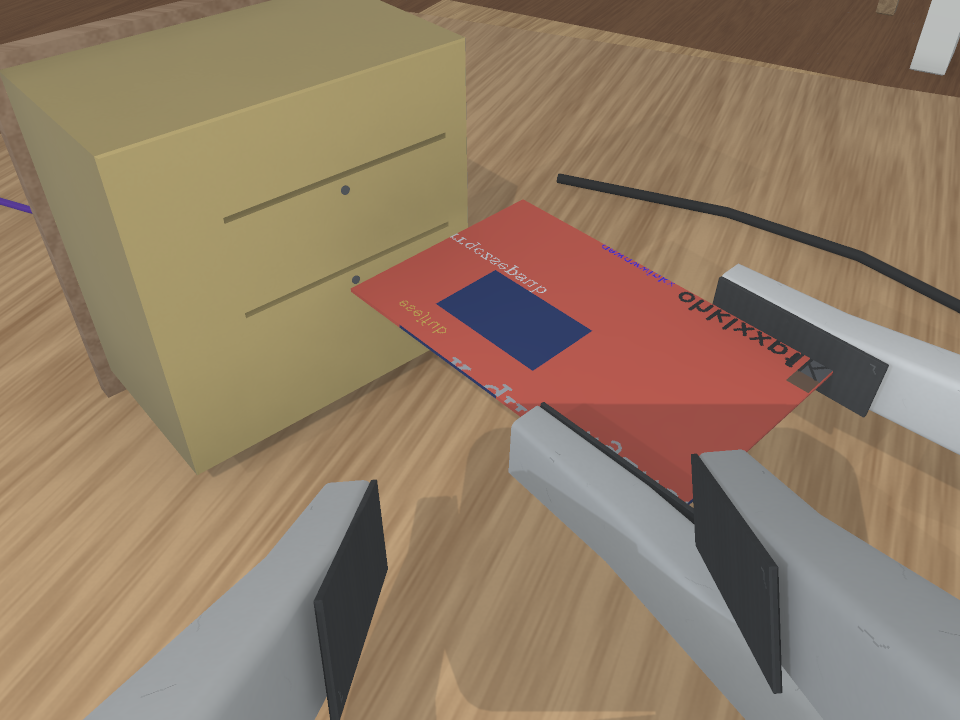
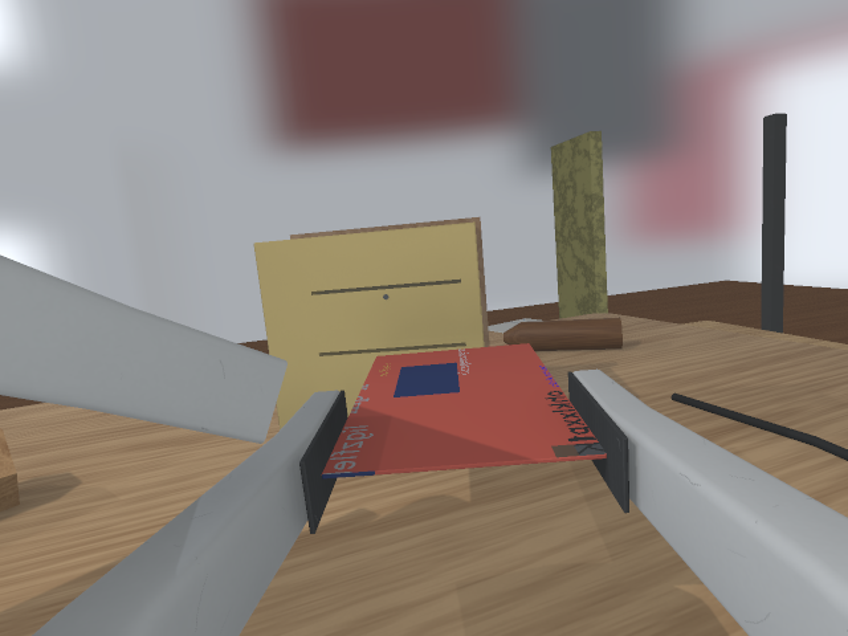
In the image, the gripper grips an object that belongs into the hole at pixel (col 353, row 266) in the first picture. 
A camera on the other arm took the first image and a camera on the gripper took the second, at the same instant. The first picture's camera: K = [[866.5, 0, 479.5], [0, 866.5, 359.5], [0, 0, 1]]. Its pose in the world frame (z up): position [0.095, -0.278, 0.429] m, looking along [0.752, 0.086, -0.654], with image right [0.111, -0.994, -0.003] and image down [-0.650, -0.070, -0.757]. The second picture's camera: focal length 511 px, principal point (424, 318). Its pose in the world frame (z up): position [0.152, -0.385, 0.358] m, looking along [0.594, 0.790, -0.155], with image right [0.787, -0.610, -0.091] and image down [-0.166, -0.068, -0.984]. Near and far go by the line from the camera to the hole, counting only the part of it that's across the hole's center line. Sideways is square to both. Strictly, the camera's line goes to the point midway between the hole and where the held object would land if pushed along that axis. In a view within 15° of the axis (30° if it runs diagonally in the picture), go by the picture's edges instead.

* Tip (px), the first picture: (442, 241)
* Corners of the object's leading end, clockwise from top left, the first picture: (355, 285), (518, 200), (518, 203), (355, 288)
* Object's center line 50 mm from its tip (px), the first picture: (606, 345)
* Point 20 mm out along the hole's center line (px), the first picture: (408, 307)
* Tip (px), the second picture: (452, 350)
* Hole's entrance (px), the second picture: (391, 349)
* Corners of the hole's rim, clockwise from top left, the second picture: (321, 352), (463, 342), (463, 346), (321, 356)
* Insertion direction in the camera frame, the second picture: [0.09, -0.16, 0.98]
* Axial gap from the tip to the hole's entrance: 3.7 mm
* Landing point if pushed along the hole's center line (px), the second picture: (452, 348)
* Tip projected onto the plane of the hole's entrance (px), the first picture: (432, 235)
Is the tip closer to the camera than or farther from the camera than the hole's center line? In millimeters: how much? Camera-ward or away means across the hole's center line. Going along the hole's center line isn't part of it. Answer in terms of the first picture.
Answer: Farther, 15.4 mm
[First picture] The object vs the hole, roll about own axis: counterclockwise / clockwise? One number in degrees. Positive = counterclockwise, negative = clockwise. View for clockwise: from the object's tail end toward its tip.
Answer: 0
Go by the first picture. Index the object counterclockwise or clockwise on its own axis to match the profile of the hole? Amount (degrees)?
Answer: 0°
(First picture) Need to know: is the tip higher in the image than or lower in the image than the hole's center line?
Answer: Higher
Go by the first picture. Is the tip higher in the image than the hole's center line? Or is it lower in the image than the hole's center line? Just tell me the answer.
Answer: Higher
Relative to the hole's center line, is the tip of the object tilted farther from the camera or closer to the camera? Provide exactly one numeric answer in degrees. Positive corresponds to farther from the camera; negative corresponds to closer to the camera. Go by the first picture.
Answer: -3
